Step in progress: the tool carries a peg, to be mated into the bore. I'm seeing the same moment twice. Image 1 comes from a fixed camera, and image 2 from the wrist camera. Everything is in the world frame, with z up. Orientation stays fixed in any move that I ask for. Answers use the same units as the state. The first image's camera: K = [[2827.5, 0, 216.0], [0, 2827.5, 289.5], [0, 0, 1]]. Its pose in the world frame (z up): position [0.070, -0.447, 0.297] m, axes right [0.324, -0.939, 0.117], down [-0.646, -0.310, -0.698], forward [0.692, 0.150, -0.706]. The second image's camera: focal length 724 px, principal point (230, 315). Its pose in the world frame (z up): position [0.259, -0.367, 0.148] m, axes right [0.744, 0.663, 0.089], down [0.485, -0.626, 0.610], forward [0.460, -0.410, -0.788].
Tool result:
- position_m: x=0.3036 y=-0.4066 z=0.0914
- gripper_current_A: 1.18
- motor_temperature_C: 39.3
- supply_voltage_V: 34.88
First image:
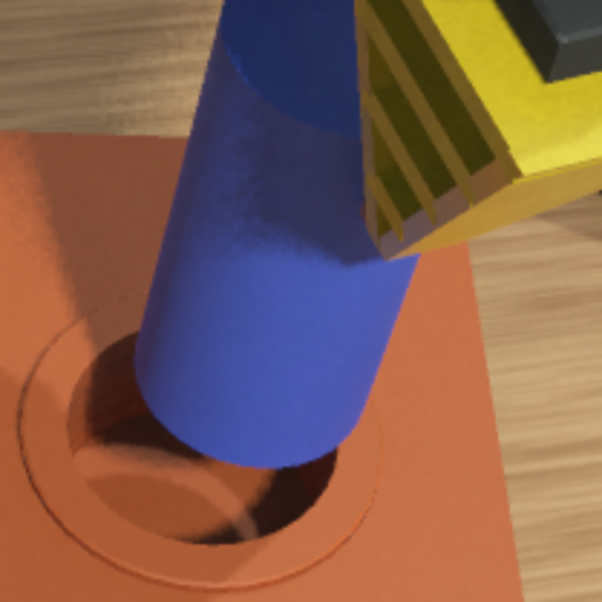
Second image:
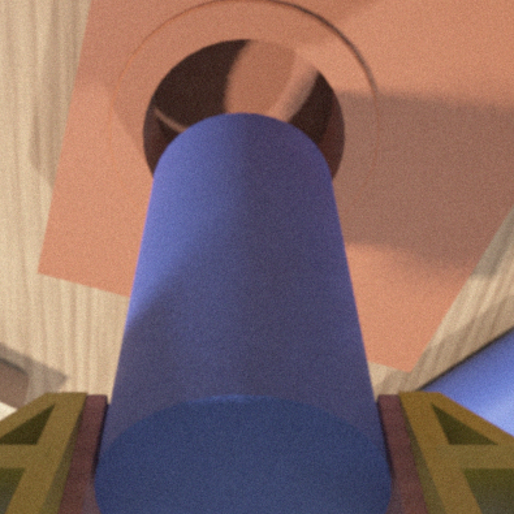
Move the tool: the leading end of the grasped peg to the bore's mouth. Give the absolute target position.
x=0.3016 y=-0.4023 z=0.0805

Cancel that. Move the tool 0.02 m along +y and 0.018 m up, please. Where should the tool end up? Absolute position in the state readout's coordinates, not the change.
x=0.3036 y=-0.3866 z=0.1094
